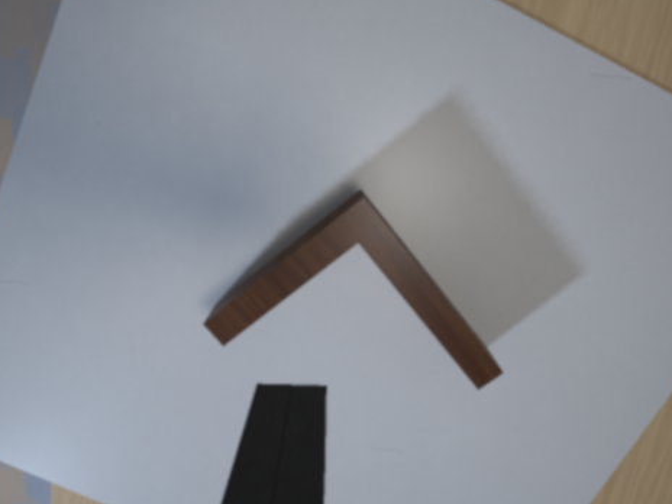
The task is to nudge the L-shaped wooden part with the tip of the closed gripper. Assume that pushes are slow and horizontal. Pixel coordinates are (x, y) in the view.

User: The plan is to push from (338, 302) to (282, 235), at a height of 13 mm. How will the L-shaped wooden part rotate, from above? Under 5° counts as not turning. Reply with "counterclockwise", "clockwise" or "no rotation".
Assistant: clockwise
